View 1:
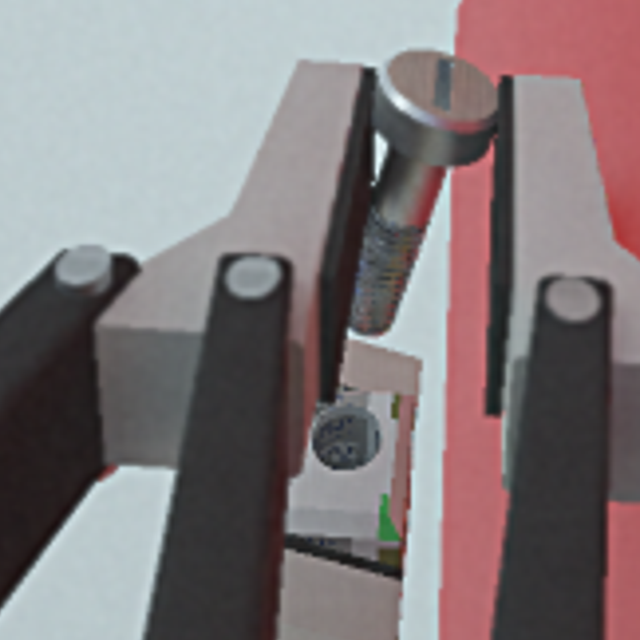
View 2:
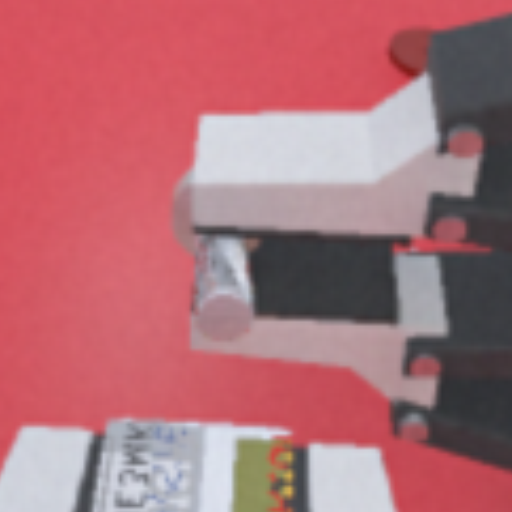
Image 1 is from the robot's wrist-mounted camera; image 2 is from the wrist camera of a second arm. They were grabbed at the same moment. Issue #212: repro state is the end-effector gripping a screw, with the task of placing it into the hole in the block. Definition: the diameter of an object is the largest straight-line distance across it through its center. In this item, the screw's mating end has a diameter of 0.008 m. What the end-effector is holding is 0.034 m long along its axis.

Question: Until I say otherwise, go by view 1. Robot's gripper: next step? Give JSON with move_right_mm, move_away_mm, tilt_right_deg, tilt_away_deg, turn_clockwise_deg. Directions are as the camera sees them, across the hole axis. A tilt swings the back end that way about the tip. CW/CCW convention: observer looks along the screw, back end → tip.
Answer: {"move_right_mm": -1.8, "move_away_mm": 3.4, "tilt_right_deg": -15, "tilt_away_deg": -3, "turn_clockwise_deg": 0}
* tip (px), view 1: (363, 313)
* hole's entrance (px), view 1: (346, 437)
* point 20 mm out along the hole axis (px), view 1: (349, 321)
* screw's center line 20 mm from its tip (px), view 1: (409, 180)
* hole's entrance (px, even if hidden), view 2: (186, 462)
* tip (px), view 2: (224, 317)
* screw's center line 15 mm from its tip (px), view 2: (221, 261)
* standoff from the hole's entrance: 0.0248 m
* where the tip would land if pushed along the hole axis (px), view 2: (213, 475)
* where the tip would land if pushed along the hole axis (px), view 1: (359, 460)
